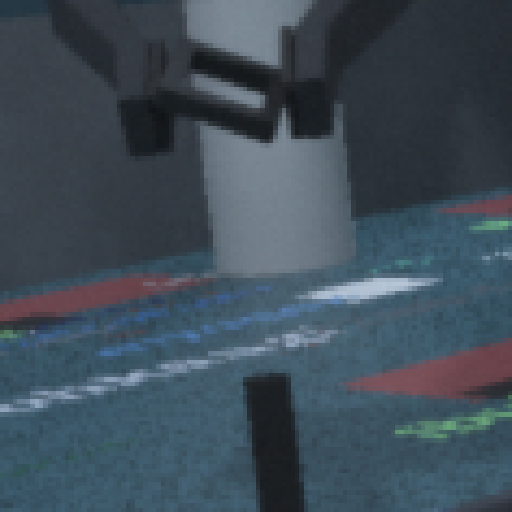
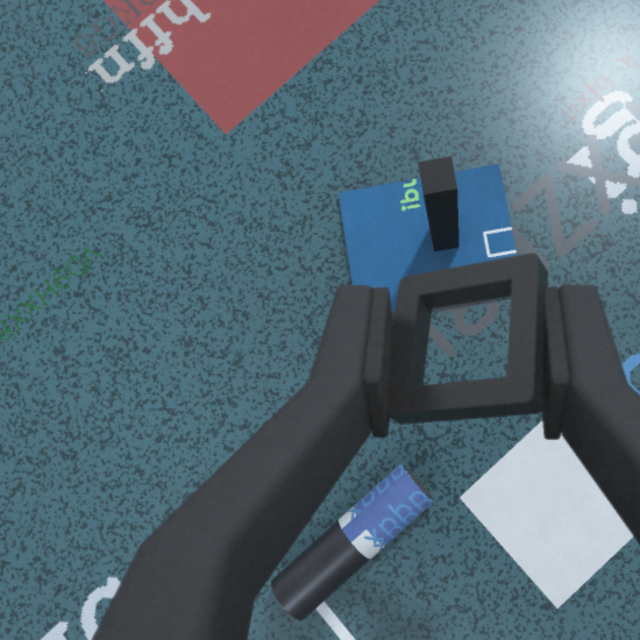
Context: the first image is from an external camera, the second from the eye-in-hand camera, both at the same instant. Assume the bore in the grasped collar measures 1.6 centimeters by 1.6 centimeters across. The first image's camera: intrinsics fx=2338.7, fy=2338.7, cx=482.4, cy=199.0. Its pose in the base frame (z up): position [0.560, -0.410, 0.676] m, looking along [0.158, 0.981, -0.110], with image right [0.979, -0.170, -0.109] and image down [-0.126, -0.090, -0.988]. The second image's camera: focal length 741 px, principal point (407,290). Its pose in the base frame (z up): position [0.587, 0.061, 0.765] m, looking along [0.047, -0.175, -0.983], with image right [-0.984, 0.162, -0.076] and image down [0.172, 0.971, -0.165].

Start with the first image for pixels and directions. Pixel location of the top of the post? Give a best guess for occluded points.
(266,378)

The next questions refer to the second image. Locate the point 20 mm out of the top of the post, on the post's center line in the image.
(433,143)

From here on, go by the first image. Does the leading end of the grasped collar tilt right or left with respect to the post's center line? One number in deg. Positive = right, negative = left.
-22

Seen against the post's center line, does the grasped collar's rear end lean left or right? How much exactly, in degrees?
right, 22 degrees

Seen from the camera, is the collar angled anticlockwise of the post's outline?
No

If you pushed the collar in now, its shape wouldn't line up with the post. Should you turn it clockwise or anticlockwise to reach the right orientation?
Turn it anticlockwise.

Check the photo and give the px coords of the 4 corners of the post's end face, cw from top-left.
(243,377), (286,371), (290,379), (246,385)

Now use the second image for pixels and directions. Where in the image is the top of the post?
(437,175)

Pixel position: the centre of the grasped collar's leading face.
(472,346)

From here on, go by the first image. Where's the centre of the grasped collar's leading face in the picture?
(221,100)

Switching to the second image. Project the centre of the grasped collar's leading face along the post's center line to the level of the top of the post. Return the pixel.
(470,366)

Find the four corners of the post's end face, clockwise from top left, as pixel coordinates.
(417,162), (451,155), (457,188), (423,194)

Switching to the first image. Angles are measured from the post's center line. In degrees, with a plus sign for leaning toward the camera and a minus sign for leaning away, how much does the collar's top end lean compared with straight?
+26°

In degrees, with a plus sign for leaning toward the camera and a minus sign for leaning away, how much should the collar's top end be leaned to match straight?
-26°

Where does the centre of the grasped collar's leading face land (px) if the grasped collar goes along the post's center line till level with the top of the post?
(250,341)

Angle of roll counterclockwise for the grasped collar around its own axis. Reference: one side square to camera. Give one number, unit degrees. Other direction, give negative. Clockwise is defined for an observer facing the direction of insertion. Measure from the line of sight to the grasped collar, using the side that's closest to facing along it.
0

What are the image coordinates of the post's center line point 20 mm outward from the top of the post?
(253,268)

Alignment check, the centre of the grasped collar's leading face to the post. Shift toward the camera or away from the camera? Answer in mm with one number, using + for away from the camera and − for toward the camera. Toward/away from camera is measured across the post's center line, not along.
-44.2

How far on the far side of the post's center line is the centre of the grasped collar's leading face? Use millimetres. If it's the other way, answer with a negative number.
44.2

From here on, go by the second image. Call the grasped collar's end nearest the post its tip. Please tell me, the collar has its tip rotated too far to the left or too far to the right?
Too far to the right.

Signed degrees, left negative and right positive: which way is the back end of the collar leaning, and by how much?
-25°

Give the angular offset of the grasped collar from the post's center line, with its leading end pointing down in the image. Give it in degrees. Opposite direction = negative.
21

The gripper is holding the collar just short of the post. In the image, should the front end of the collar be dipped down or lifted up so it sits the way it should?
up
